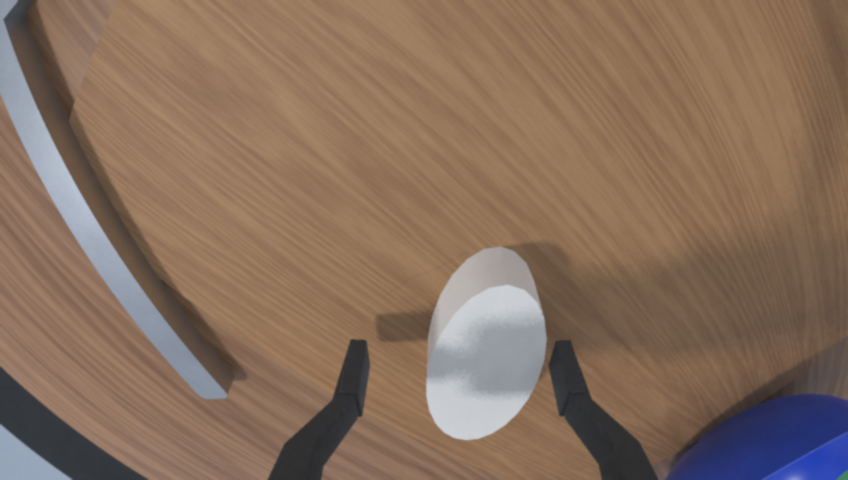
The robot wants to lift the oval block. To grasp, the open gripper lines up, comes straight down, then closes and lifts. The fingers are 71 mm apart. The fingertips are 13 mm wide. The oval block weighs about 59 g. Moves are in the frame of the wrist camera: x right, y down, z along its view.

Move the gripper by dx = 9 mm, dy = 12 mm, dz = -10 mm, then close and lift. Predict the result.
The fingers miss it, and close on air.

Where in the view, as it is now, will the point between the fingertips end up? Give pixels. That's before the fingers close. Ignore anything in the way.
(486, 391)

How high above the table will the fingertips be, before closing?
27 mm

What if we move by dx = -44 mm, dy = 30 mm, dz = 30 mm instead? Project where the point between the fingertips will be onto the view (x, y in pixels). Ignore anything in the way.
(360, 398)

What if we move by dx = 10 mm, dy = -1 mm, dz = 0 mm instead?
(488, 353)

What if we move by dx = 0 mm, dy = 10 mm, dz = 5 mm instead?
(459, 374)

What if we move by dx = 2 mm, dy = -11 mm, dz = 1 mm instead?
(466, 325)
